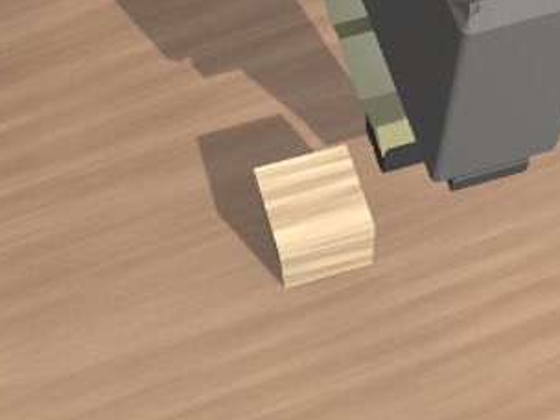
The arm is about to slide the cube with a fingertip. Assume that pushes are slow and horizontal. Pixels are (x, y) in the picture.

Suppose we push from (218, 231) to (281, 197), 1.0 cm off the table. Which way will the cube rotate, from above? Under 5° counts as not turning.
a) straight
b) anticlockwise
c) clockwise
c
